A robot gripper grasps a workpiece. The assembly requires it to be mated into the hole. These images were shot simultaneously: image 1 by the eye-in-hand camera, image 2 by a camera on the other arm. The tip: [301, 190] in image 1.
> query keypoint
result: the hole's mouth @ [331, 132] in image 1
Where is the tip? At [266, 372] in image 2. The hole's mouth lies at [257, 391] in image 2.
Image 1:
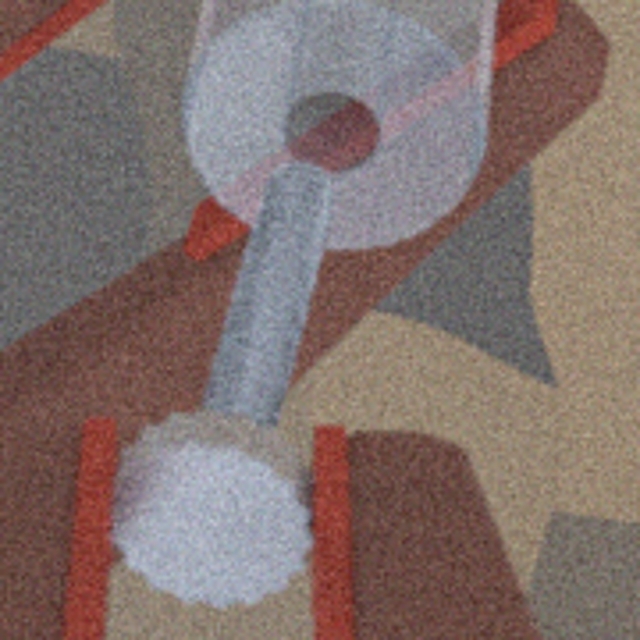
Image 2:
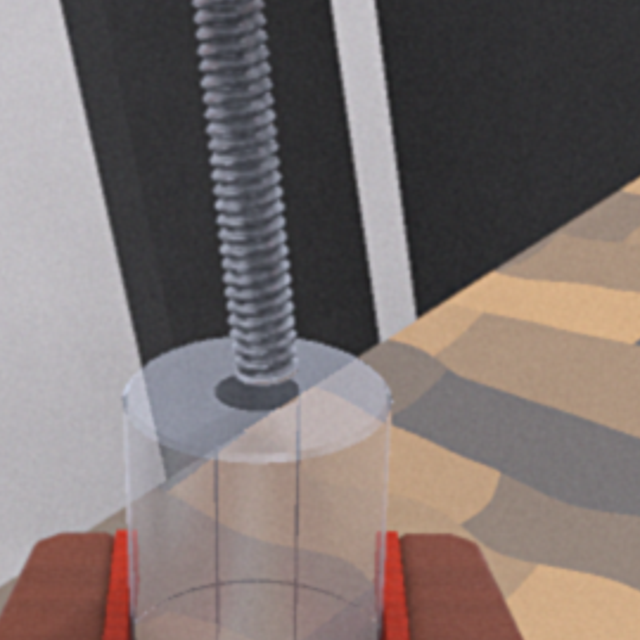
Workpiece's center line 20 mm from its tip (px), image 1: [244, 399]
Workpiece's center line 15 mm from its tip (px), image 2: [242, 136]
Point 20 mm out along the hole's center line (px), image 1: [296, 365]
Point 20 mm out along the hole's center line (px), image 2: [258, 83]
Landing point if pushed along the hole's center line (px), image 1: [305, 162]

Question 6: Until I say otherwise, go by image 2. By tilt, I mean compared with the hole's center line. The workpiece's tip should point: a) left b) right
a
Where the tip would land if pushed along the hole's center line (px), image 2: [266, 409]

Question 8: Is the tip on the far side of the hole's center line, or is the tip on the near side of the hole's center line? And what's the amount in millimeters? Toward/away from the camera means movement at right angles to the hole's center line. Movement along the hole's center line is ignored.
2.5 mm to the near side

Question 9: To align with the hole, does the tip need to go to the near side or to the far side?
Far side

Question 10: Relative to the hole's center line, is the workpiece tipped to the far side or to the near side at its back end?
Far side

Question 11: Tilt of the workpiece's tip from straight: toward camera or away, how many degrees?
Toward, 2°

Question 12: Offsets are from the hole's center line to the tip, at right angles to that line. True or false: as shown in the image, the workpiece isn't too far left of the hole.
True
